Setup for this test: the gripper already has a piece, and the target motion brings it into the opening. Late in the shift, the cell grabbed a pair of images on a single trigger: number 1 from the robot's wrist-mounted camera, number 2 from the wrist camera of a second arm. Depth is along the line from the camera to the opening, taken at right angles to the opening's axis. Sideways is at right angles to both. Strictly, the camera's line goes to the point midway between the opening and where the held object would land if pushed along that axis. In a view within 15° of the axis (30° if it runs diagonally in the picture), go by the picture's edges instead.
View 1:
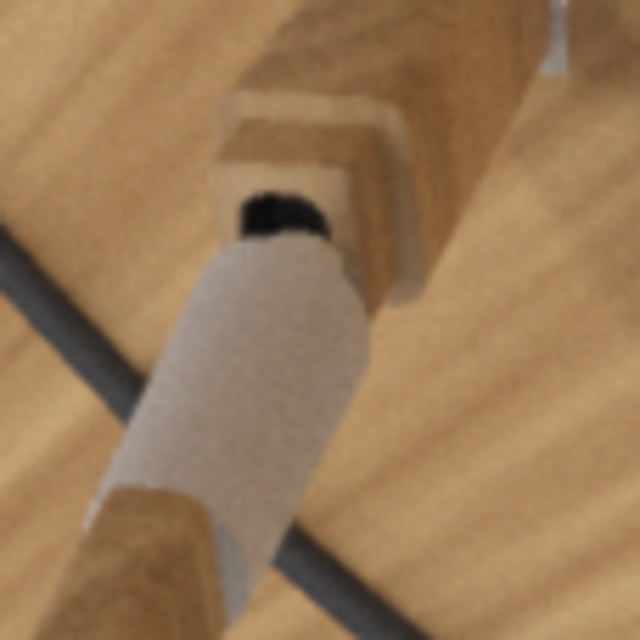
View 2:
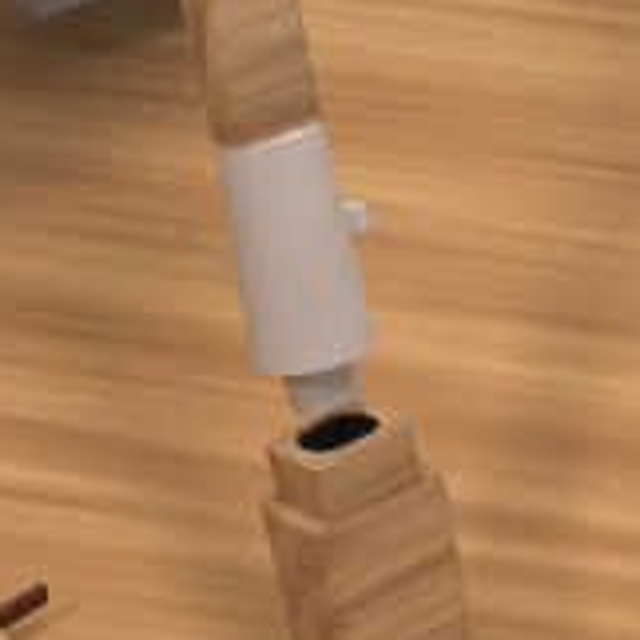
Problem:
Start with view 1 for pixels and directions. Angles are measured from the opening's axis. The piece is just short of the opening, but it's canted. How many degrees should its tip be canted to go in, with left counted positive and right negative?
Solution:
-3°
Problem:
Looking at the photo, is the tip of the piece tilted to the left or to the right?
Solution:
To the left.
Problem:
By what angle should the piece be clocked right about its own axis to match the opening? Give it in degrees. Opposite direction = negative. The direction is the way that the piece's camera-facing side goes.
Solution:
-4
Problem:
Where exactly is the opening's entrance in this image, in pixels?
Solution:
[287, 249]
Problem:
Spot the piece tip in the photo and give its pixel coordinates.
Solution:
[306, 278]
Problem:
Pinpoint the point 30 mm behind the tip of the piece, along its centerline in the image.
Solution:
[159, 577]
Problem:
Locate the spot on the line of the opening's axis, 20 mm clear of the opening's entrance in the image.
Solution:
[180, 420]
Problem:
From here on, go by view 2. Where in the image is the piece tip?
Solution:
[324, 401]
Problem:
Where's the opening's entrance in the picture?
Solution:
[337, 432]
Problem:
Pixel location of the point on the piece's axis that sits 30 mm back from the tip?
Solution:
[265, 118]
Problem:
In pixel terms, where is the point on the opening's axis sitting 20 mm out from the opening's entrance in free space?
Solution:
[296, 250]
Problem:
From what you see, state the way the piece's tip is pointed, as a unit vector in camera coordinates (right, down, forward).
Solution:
[0.18, 0.88, 0.43]
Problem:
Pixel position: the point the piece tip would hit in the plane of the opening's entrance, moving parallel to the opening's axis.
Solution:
[330, 424]
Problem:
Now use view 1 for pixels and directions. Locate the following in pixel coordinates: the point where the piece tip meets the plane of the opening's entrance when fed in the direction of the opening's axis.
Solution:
[318, 258]
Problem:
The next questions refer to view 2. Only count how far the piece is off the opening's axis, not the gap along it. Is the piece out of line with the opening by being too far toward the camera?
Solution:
No
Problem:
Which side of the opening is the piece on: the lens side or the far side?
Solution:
the far side
